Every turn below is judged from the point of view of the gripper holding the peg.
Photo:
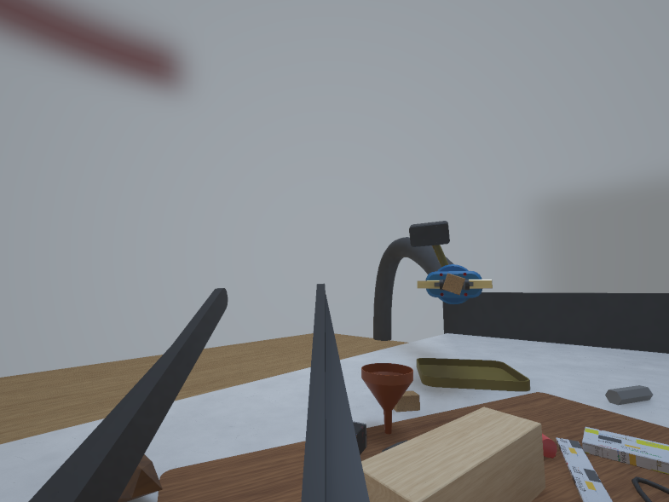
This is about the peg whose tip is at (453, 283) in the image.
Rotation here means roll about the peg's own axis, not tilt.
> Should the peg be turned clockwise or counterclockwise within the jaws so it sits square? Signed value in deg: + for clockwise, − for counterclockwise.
20
